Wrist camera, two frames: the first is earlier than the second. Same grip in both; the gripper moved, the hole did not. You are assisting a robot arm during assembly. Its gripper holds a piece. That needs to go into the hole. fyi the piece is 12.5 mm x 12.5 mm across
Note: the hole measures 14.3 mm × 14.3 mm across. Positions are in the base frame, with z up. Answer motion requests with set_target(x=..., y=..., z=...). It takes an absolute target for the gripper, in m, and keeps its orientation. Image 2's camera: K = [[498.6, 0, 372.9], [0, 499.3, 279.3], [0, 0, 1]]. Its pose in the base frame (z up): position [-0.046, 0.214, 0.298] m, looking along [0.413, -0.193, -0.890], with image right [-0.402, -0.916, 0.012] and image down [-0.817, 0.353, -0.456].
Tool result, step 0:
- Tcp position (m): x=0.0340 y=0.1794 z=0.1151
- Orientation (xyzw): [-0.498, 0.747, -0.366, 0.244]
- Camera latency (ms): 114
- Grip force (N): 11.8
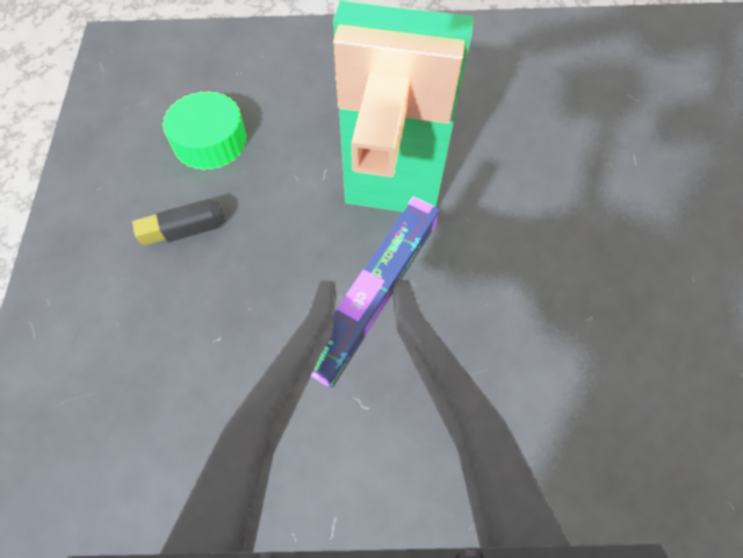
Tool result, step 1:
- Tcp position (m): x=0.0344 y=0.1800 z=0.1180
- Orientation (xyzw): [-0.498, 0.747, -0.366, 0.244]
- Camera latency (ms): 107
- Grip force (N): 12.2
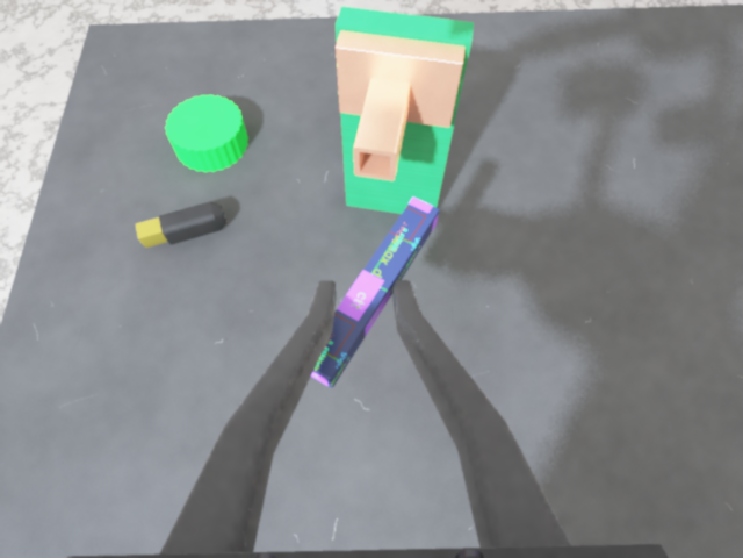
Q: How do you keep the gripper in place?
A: set_target(x=0.0344, y=0.1800, z=0.1180)
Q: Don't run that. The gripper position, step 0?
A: x=0.0340 y=0.1794 z=0.1151
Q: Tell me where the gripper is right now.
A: x=0.0344 y=0.1800 z=0.1180
